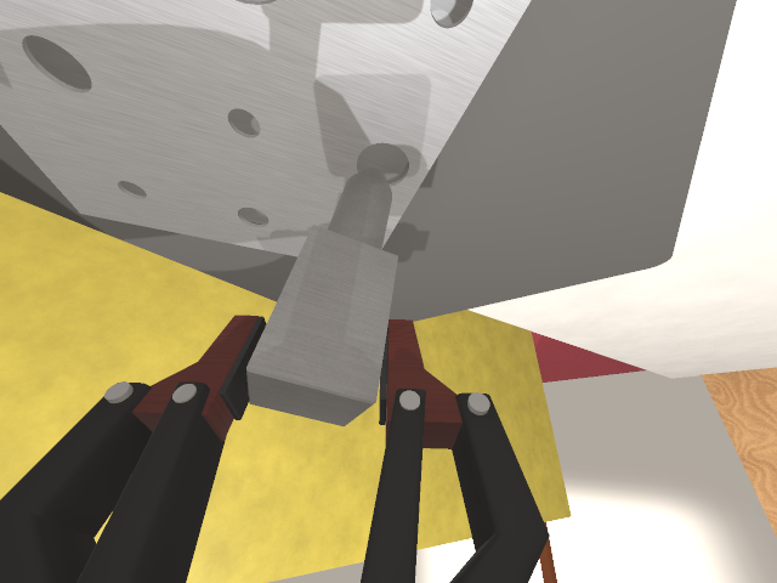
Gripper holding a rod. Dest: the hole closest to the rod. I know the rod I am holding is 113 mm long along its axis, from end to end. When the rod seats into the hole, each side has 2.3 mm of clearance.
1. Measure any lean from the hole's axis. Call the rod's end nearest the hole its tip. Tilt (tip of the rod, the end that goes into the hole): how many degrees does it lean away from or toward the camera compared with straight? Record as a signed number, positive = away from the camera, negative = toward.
12°
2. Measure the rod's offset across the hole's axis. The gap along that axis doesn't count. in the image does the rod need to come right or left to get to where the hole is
right
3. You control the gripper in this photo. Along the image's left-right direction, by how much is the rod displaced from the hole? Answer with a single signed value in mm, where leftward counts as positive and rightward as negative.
+4.9 mm
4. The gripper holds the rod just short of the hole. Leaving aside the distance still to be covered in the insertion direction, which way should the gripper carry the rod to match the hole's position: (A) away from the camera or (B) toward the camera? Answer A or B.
A
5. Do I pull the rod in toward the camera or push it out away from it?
Push it out away from the camera, 1.4 mm.
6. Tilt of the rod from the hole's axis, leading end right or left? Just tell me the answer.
right
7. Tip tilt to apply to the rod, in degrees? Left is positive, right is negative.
+7°
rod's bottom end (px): (372,179)
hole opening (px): (382,167)
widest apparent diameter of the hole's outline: 52 px
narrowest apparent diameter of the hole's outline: 44 px
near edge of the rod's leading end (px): (373,167)
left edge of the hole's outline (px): (356,165)
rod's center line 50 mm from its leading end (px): (353,245)
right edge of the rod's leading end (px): (385,181)
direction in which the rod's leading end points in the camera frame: [0.14, -0.77, 0.62]
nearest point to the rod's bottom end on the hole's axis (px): (382,182)
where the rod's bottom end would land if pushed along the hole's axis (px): (373,164)
